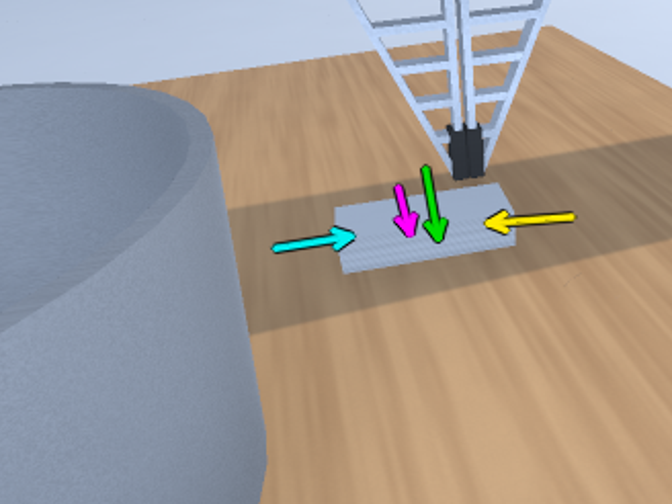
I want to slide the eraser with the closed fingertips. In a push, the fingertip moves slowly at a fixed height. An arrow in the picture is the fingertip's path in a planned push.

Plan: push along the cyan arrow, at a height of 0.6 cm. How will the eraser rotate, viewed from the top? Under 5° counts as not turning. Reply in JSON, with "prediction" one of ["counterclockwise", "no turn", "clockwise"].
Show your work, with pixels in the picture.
The push goes from (275, 248) to (351, 236).
In the picture, it goes mostly right.
The center of mass is at (424, 226).
The push's line passes through the center of mass.
Pushing right, through the center of mass, slides it with almost no turn.
Answer: {"prediction": "no turn"}
